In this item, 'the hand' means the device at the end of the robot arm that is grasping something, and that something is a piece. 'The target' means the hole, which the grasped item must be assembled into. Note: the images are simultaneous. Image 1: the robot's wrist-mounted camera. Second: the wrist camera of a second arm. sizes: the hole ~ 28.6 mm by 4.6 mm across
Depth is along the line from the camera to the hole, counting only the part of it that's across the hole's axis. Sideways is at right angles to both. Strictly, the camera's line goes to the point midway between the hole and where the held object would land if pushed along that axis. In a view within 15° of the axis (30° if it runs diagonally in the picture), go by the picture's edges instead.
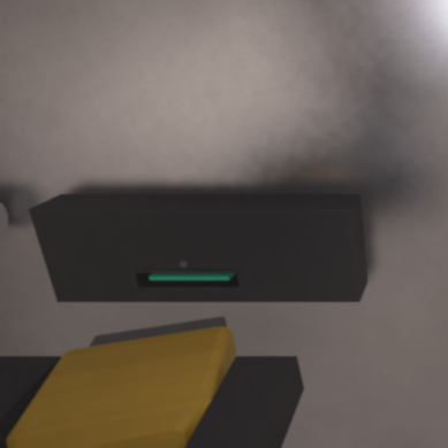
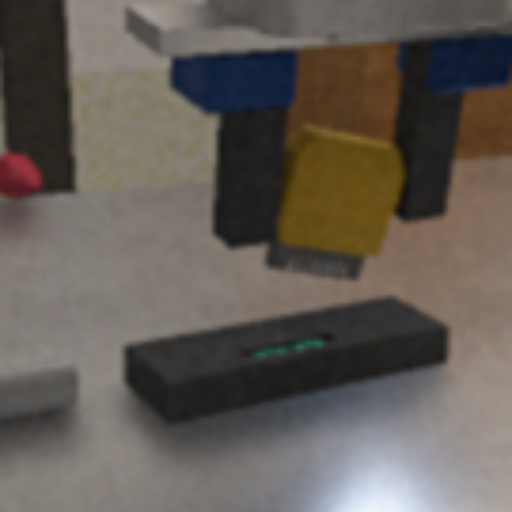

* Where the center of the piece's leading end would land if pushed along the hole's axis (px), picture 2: (310, 345)

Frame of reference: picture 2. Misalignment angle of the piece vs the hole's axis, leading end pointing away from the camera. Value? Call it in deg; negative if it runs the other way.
-6
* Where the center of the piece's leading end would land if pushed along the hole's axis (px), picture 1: (206, 286)
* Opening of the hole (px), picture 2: (289, 345)

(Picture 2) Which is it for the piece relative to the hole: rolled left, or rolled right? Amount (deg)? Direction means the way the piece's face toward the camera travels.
0°
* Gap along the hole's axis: 20.5 mm
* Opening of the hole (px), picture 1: (187, 279)
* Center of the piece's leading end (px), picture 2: (311, 272)
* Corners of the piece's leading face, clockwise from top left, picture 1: (95, 335), (224, 315), (227, 328), (100, 349)
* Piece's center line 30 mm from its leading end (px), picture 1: (119, 430)
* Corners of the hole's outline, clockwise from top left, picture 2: (238, 351), (330, 333), (339, 339), (246, 357)

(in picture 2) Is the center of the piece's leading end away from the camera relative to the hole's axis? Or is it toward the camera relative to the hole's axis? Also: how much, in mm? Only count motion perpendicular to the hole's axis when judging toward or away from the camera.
Away, 0.5 mm
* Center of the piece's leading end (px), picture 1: (163, 331)
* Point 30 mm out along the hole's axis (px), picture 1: (115, 349)

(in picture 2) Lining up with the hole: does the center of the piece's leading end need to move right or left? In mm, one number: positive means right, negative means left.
-5.4

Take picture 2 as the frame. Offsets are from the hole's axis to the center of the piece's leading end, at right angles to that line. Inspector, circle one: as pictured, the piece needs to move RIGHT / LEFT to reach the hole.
Left
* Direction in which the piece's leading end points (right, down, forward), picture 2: [-0.29, 0.91, 0.30]

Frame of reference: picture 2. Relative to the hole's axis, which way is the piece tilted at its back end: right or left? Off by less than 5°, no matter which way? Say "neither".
Right

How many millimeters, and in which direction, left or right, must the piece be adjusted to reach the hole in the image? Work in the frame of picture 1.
5.1 mm, left
